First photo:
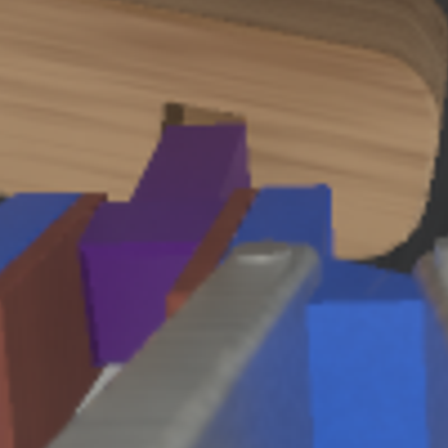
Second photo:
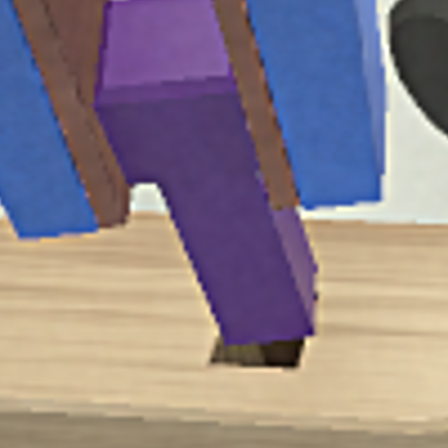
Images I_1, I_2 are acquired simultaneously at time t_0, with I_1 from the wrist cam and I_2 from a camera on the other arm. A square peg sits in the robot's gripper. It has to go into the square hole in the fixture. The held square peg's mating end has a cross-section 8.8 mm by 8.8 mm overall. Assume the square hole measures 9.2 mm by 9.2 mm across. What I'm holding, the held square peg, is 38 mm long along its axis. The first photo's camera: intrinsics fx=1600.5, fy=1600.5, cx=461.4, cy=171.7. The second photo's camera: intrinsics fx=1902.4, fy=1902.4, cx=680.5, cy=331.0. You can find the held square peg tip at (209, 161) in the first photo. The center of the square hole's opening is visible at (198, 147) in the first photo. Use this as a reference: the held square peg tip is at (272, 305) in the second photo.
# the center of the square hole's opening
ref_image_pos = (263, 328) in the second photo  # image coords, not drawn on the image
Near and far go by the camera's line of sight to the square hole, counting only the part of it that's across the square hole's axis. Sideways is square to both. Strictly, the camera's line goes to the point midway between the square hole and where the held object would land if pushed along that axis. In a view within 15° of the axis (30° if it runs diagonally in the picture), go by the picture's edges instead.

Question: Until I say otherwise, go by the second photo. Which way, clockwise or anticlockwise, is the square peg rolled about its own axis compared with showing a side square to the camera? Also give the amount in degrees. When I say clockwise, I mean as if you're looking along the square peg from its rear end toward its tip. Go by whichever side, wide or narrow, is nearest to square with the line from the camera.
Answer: clockwise, 18 deg

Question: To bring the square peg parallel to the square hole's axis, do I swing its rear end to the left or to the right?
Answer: left

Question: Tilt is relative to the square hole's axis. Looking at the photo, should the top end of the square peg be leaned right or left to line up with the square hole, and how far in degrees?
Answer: Left, 2°

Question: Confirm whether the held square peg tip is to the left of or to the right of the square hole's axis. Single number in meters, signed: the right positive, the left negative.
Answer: 0.0017

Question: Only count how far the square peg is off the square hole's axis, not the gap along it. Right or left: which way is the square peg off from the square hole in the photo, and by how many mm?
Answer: Right, 1.7 mm

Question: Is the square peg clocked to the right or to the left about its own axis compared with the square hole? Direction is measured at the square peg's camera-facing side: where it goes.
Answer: right

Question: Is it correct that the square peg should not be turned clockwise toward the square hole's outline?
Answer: No

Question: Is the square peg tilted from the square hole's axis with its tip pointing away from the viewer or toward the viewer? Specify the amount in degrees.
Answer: away, 1 deg
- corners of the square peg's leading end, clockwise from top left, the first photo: (166, 125), (245, 123), (251, 196), (174, 198)
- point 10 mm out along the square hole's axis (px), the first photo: (181, 177)
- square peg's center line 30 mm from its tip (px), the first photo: (165, 272)
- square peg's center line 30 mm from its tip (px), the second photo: (193, 100)
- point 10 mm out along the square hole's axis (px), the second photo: (236, 267)
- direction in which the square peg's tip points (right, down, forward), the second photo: [0.05, 0.58, 0.81]
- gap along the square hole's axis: 0.0039 m
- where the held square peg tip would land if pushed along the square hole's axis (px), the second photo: (282, 328)
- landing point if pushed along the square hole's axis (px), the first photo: (215, 149)
